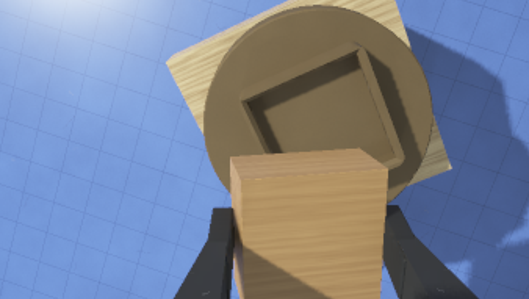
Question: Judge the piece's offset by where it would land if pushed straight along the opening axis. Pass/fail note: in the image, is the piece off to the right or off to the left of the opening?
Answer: Off to the left

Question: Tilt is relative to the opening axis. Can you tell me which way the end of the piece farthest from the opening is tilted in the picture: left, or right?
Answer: Right

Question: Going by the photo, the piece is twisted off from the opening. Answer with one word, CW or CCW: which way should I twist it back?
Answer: CCW

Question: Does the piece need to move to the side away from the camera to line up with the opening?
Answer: No

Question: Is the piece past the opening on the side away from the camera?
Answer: Yes

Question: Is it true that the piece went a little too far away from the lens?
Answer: Yes
